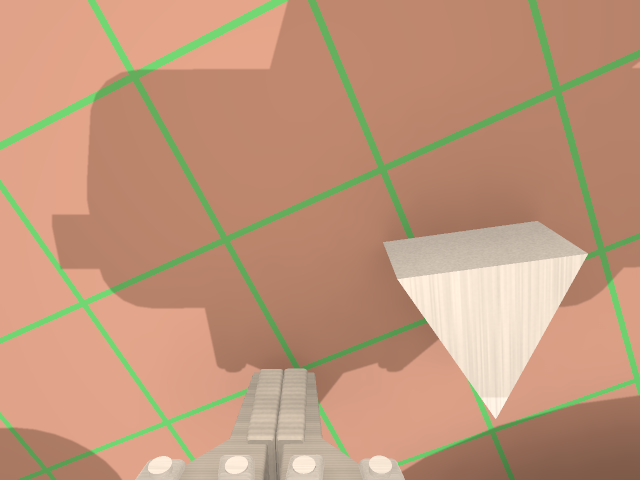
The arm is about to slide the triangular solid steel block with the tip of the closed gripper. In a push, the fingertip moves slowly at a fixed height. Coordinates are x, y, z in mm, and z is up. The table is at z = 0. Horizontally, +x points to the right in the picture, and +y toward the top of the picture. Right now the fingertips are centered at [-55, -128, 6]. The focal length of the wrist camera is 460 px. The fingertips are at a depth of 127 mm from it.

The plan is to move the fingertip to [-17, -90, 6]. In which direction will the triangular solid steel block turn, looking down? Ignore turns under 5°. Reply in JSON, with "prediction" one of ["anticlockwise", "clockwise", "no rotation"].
{"prediction": "clockwise"}
